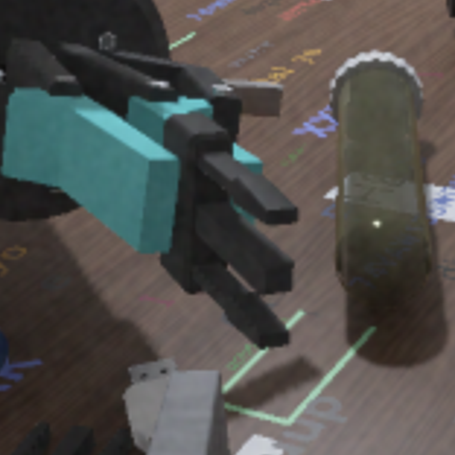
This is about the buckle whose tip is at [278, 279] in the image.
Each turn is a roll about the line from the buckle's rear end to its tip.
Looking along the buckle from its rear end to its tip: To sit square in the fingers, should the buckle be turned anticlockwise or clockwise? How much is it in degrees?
anticlockwise, 6.4°
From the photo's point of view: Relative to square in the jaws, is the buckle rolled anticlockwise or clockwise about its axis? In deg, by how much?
anticlockwise, 6.4°
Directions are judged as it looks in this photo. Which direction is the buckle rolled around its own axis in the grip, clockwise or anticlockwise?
anticlockwise
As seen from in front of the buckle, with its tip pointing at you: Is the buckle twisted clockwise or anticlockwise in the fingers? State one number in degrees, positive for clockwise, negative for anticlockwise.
-6.4
